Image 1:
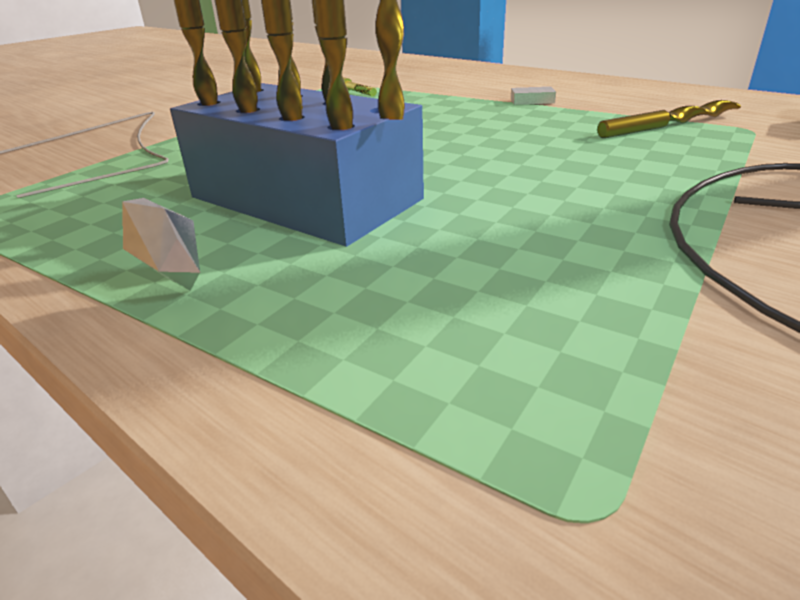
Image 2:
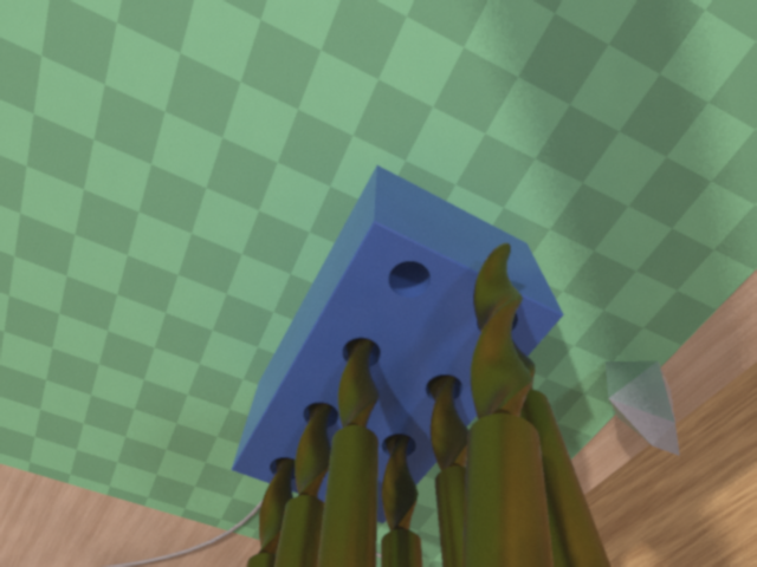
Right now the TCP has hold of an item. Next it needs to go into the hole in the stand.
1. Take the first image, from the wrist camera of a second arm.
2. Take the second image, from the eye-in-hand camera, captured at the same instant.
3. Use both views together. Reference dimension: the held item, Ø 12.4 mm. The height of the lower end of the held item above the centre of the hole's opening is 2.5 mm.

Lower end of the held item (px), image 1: (391, 119)
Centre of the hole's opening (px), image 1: (382, 110)
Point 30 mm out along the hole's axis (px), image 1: (379, 44)
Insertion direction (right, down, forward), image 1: [0.04, 0.84, 0.53]
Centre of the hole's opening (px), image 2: (409, 279)
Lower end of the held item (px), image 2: (496, 259)
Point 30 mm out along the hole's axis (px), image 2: (413, 338)
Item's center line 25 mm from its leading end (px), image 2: (498, 306)
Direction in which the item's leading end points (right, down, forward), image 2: [0.18, -0.51, 0.84]
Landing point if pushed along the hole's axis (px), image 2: (495, 255)
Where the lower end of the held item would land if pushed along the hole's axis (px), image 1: (391, 124)
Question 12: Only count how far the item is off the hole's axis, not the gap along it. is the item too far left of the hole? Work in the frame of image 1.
no
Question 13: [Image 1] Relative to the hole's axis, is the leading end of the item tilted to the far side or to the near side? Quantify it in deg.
Near side, 9 degrees
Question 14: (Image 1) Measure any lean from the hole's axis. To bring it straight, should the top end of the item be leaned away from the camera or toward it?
Lean it 9 degrees toward the camera.
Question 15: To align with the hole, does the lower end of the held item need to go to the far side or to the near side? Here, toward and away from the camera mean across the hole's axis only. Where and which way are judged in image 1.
Far side
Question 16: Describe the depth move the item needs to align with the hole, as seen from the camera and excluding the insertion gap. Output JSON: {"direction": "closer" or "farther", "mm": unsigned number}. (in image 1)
{"direction": "farther", "mm": 26}
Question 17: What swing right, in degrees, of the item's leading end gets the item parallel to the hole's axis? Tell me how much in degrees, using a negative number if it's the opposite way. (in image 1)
1
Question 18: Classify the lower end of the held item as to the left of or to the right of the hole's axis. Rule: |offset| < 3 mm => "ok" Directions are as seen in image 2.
Right
